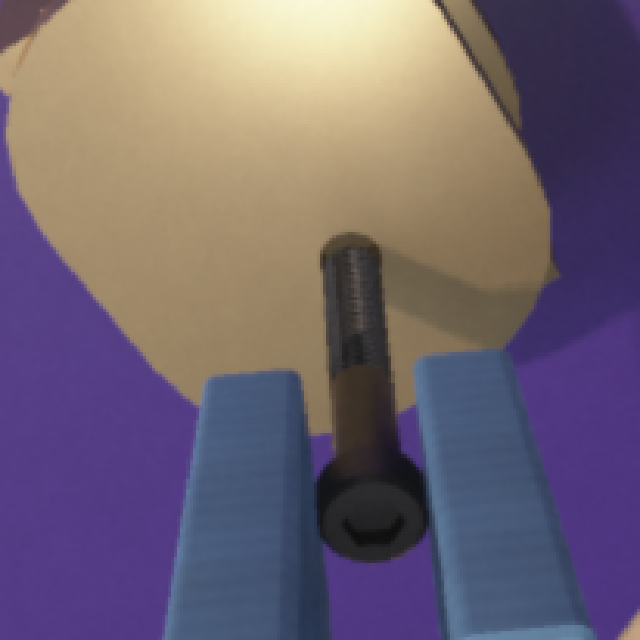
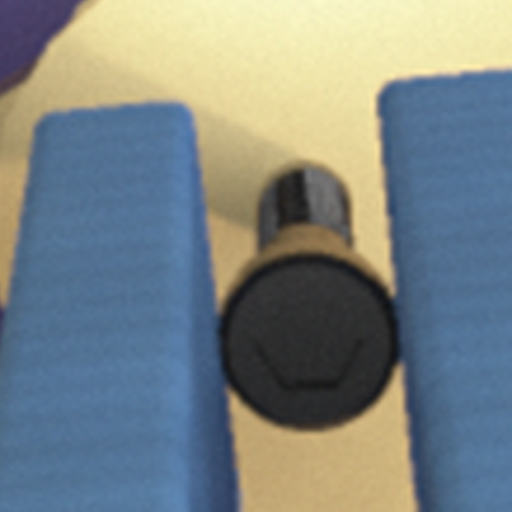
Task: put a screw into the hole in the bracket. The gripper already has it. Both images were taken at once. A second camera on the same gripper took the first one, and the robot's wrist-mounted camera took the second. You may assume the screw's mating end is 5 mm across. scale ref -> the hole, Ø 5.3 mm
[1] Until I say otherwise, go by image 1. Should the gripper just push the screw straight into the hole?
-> Yes. It's lined up and straight, so slide it straight in.
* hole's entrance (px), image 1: (350, 260)
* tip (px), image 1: (351, 271)
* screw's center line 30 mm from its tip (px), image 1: (369, 478)
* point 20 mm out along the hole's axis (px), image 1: (361, 388)
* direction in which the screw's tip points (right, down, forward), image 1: [-0.11, -0.62, 0.78]
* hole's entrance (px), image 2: (304, 208)
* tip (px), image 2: (304, 212)
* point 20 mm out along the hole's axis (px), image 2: (306, 273)
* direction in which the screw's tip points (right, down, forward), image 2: [-0.08, -0.23, 0.97]
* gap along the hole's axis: 2 mm
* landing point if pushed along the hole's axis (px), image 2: (304, 207)
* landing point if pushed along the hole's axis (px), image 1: (350, 261)
